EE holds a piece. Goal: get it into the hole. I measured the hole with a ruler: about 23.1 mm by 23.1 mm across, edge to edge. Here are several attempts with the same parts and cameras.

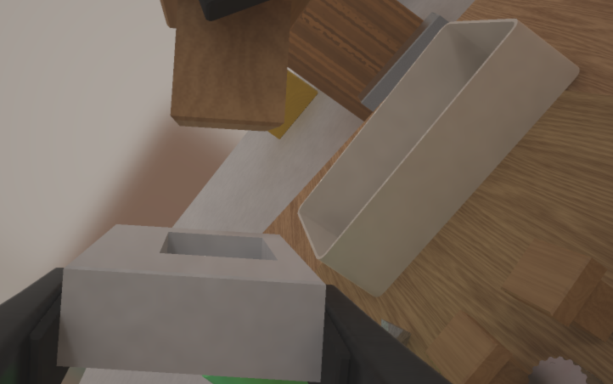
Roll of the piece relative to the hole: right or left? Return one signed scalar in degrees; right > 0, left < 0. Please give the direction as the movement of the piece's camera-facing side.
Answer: 0

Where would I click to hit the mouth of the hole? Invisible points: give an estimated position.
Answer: x=216, y=244

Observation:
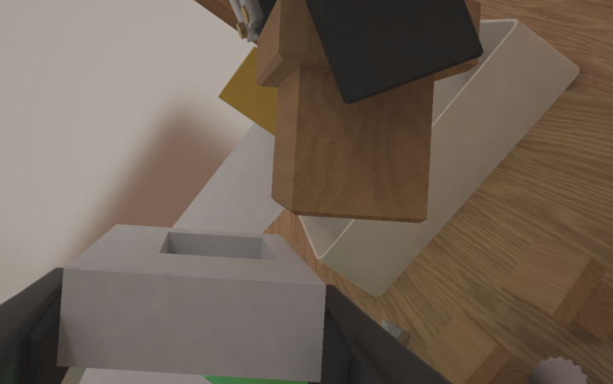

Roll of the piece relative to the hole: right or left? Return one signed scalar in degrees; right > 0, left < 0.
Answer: 0

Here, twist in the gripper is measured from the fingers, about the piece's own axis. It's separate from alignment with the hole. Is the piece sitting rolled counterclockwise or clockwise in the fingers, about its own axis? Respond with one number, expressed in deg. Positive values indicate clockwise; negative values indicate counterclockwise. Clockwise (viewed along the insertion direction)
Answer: 0

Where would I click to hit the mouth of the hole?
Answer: x=216, y=244

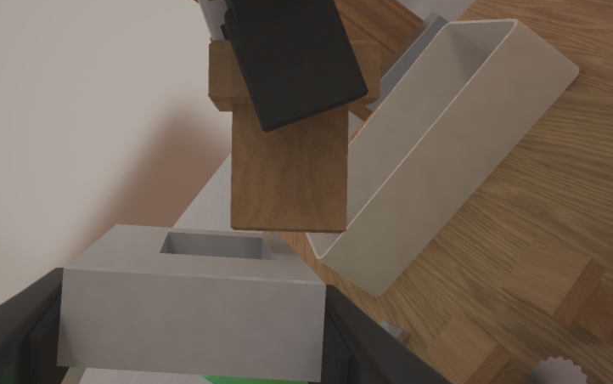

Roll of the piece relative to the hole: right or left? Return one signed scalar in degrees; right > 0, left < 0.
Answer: -4

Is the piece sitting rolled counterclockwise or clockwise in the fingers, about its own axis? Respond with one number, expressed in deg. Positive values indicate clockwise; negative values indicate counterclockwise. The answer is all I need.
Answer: 0

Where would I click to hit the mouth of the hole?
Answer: x=216, y=244

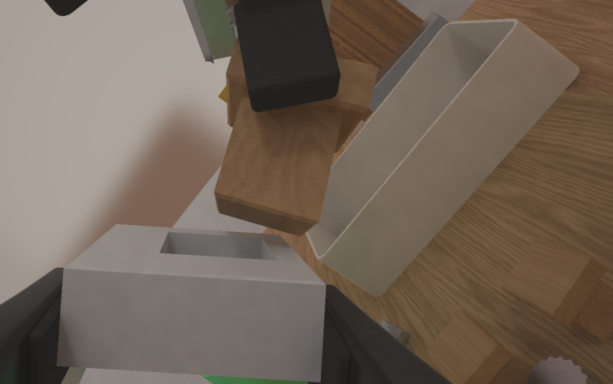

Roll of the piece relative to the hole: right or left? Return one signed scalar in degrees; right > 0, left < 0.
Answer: -7

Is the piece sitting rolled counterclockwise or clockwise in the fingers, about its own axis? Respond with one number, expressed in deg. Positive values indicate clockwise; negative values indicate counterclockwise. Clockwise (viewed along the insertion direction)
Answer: -8

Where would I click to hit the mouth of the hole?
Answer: x=216, y=244

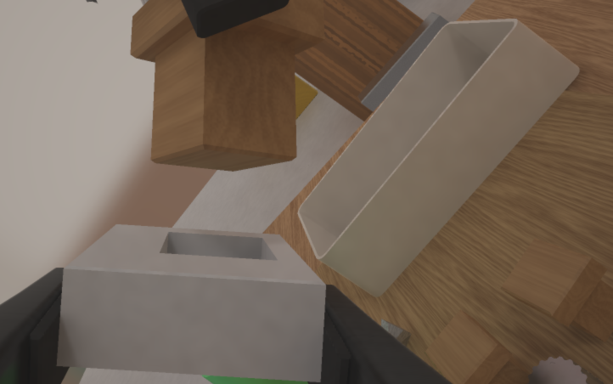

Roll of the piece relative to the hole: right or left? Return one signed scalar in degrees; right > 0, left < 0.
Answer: 31

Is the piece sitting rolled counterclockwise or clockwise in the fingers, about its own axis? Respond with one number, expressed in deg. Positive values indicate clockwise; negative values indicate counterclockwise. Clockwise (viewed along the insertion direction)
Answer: -31

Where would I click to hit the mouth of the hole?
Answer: x=216, y=244

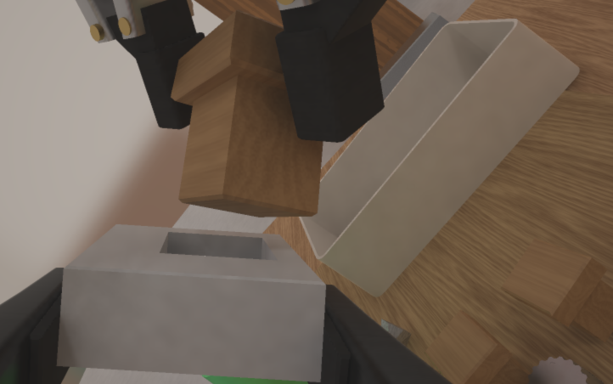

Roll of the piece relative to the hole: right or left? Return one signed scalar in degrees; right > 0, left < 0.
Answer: 24

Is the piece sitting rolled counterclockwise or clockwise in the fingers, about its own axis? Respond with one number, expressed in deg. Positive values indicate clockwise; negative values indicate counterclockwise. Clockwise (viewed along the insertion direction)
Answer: 19

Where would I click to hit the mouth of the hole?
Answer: x=216, y=244

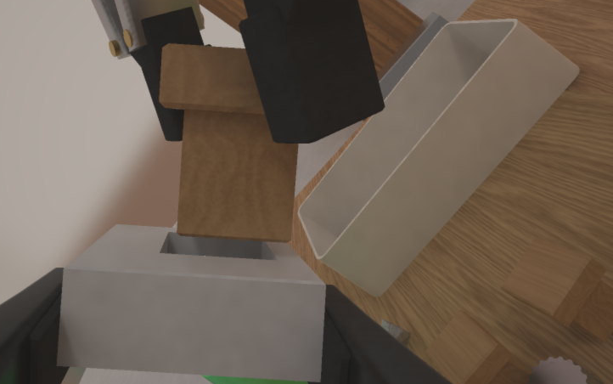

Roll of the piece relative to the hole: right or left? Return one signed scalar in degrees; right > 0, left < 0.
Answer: 0

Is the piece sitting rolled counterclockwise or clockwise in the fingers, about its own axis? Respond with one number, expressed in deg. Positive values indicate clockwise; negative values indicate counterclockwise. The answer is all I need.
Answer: 26

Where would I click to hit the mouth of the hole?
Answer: x=216, y=244
